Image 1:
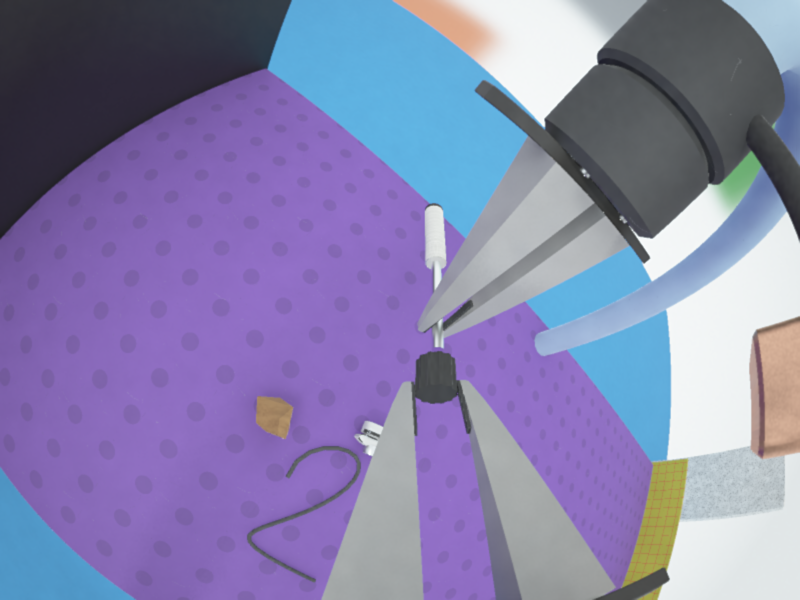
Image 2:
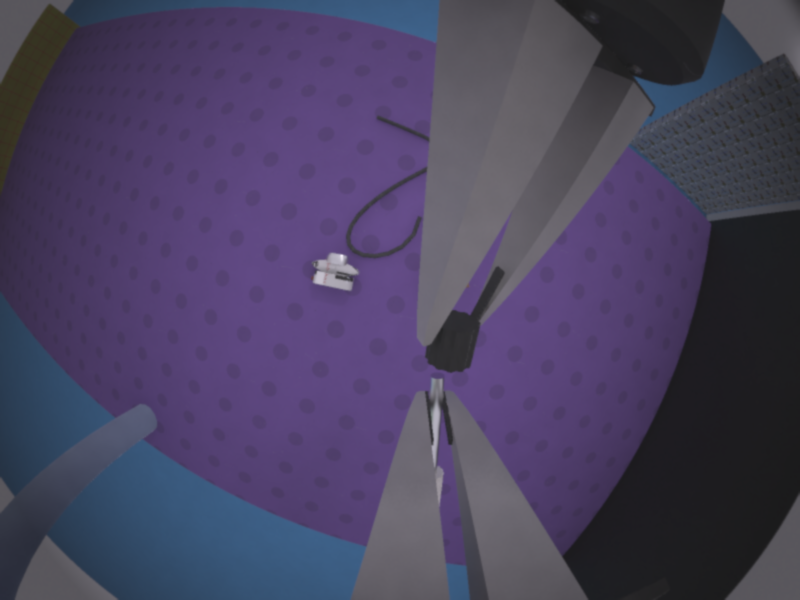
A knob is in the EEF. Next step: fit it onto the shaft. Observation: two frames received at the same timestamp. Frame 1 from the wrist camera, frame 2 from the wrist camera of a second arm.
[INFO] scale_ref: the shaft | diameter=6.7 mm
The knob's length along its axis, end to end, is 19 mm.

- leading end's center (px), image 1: x=435, y=362
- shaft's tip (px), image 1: x=437, y=349
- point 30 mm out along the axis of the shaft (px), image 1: x=437, y=400
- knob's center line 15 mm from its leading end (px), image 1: x=436, y=387
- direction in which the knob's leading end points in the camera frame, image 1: [0.05, -0.70, 0.71]
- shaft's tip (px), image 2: x=437, y=375
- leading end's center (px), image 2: x=448, y=358
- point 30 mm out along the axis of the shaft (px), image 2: x=440, y=314
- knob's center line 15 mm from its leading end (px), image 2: x=454, y=329
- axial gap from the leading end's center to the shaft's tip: 10.2 mm
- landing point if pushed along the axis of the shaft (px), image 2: x=447, y=378
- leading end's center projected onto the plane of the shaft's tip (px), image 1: x=435, y=345
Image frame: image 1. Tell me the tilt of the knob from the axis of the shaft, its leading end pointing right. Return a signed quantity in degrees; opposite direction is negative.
-1
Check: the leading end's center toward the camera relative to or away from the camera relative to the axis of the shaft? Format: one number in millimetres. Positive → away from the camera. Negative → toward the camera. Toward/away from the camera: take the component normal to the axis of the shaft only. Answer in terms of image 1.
-5.1
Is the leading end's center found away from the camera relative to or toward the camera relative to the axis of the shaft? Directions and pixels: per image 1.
toward
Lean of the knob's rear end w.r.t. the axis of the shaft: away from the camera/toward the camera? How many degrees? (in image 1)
toward, 10 deg
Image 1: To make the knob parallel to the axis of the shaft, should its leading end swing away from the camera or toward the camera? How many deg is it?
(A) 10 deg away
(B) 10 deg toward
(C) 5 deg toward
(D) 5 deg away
B
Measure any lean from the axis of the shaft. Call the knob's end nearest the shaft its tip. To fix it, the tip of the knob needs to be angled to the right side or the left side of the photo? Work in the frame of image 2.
It needs to be angled to the right side.
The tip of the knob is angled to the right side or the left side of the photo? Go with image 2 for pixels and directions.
It is angled to the left side.
